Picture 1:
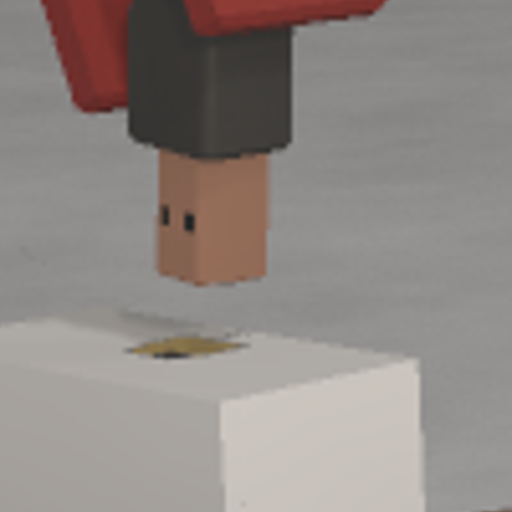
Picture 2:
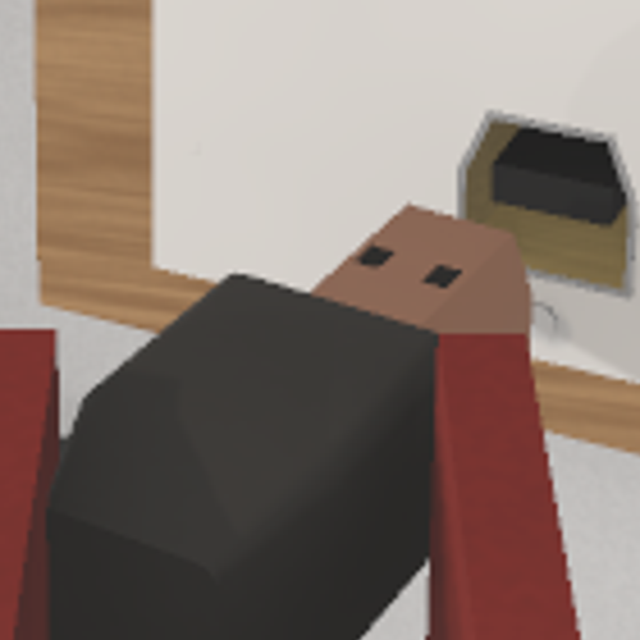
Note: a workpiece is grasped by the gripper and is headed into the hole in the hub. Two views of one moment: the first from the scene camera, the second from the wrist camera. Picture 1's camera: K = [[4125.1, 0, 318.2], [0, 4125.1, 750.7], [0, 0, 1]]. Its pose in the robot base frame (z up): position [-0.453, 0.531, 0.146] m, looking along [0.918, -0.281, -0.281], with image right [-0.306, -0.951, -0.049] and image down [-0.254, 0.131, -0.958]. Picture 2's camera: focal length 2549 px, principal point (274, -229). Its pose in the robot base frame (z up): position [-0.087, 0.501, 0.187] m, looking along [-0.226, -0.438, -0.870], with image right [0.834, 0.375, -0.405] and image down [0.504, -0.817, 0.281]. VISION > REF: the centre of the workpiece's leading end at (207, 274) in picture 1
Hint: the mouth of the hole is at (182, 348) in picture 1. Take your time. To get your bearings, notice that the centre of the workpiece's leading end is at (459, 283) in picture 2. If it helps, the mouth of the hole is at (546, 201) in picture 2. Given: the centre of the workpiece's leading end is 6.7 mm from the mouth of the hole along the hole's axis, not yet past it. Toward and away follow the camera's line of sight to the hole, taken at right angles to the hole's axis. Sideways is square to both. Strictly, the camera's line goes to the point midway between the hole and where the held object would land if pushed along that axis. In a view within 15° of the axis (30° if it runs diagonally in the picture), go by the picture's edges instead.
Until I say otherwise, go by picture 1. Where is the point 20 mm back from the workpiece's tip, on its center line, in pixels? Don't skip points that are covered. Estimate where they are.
(210, 55)
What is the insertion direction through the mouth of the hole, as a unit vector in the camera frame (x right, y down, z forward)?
[0.05, 0.96, 0.28]
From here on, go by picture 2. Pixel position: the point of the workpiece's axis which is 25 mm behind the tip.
(188, 550)
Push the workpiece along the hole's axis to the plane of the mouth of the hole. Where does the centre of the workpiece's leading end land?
(504, 222)
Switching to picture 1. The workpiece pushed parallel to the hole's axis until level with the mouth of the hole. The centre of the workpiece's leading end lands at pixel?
(211, 347)
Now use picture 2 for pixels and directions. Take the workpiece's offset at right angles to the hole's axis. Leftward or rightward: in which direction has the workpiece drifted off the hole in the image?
Leftward
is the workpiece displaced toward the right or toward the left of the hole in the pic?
toward the left
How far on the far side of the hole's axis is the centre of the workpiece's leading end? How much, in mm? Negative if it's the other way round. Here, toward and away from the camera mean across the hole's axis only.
3
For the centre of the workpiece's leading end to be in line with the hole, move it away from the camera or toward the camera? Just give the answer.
toward
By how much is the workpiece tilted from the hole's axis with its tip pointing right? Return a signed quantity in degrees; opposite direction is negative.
5.1
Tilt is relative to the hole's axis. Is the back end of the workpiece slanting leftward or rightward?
It slants leftward.
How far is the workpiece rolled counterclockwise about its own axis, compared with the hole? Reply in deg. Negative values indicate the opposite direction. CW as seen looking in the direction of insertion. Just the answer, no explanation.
0.0
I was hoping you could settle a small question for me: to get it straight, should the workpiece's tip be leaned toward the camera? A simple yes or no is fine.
No
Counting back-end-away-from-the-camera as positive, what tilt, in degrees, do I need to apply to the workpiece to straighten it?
-3.0 degrees
